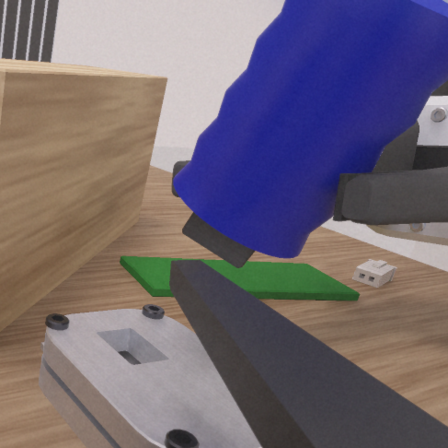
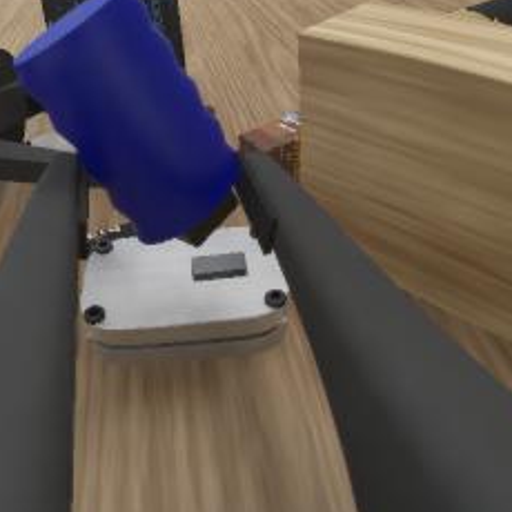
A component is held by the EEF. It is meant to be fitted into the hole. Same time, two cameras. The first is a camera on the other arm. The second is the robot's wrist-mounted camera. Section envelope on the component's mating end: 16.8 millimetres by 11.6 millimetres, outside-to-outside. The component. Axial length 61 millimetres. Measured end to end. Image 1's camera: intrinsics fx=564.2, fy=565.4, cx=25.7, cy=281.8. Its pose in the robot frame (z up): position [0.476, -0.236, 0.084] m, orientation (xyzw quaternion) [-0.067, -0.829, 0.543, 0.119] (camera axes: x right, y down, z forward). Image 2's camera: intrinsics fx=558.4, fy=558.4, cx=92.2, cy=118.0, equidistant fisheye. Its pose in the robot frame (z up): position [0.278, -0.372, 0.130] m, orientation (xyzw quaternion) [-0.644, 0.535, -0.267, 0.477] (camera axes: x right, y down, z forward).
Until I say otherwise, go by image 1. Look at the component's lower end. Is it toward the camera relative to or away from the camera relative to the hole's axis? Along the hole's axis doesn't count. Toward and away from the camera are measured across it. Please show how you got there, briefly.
Image 1: tip at (216, 241), hole at (131, 345)
Image 2: tip at (206, 221), hole at (219, 266)
Let g be the gap along the axis, d the offset away from image 1's camera, and s the offset to the right in image 1
s ≈ 14.1 mm
In image 1 it looks 30.0 mm out along the axis: 0.89 g + 0.45 d - 0.02 s = 30.0
In image 2 it looks 11.9 mm out along the axis: 0.76 g - 0.42 d - 0.49 s = 11.9
Solving: g = 29.6 mm, d = 8.8 mm
Final answer: Away
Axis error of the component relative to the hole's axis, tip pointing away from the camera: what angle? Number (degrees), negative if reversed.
17
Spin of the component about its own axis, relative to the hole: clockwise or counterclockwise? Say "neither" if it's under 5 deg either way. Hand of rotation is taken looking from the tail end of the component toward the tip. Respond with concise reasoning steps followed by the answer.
Across its tip, its midline runs from (188, 223) to (244, 258)
Matched to the hole, that would run from (199, 219) to (233, 264)
So it's rolled about 37° counterclockwise
Final answer: Counterclockwise
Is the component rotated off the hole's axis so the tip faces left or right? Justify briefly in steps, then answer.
Tip at (216, 241)
50 mm back along its center line: (355, 49)
If it were straight, that would be at (274, 21)
The difference has a component of 78.3 px right
At about 5.32 px/mm, that's 78.3 / 5.32 = 14.7 mm
Its tail end leans asin(14.7 / 50) = 17° that way, so its tip points left
Final answer: Left
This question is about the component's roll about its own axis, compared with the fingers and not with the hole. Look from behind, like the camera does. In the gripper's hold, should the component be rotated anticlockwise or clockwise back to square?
It should be rotated clockwise by 30 degrees.
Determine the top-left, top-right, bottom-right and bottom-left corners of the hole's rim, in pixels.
(95, 332), (131, 328), (170, 359), (132, 365)
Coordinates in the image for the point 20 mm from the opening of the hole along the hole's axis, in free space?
(147, 274)
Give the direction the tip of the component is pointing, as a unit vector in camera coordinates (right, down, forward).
[-0.30, 0.67, 0.68]
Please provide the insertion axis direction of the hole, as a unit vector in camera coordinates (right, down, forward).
[-0.12, 0.92, 0.38]
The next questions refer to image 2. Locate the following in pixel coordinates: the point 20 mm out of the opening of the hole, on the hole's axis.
(215, 214)
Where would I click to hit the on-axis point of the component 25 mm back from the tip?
(157, 148)
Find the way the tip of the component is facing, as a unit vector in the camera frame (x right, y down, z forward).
[0.56, 0.77, 0.32]
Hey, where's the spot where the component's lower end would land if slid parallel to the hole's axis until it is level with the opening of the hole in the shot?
(211, 303)
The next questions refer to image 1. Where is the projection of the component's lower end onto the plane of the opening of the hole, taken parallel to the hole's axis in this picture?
(188, 344)
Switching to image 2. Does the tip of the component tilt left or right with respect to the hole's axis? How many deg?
24 deg right
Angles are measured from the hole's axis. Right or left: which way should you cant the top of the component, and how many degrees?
Right, 24 degrees
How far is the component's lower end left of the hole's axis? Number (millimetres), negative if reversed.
2.7
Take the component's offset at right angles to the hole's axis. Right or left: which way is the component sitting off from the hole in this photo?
left
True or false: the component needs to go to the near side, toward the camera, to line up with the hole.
False
